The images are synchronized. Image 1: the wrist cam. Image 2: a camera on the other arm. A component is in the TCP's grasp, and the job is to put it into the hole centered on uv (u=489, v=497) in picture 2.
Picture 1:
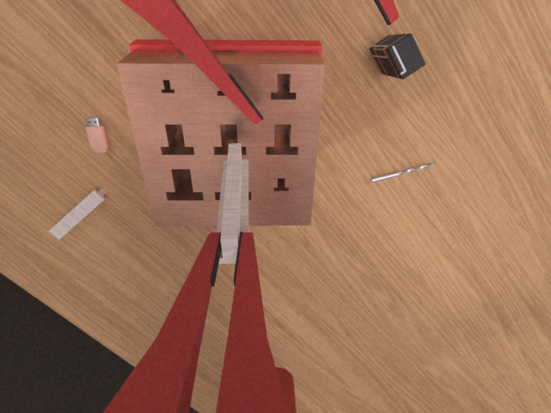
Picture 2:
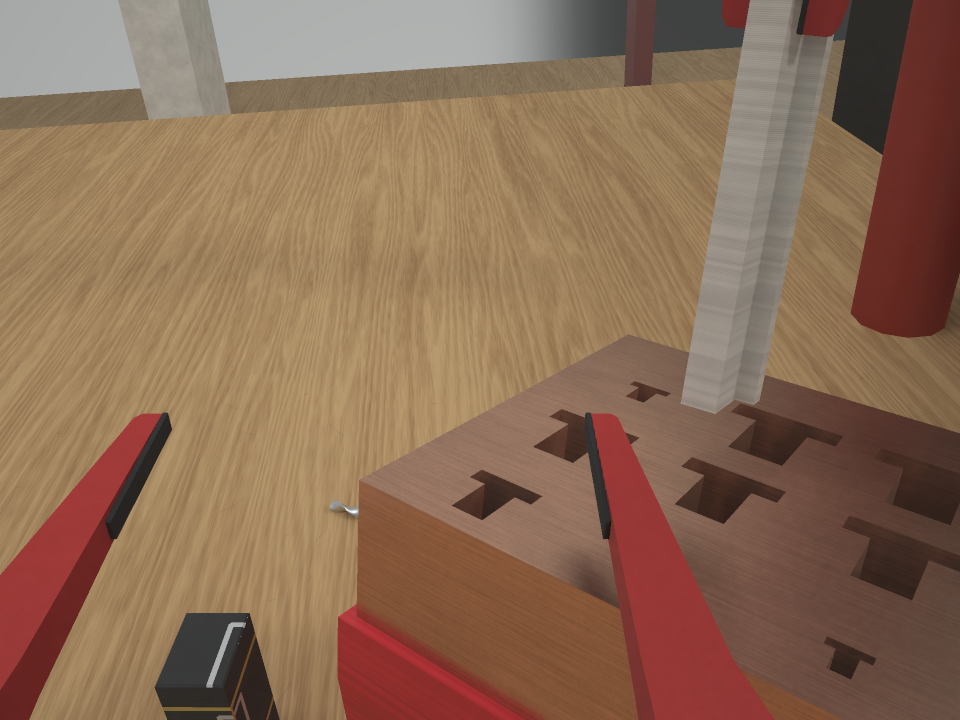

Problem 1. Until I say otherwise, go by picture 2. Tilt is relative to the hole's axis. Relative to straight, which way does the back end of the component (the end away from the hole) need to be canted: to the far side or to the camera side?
Camera side
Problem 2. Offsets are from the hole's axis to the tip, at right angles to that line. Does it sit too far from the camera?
Yes.
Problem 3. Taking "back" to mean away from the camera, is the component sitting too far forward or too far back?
too far back
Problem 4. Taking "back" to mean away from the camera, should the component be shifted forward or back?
forward
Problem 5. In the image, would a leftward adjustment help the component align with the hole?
Yes
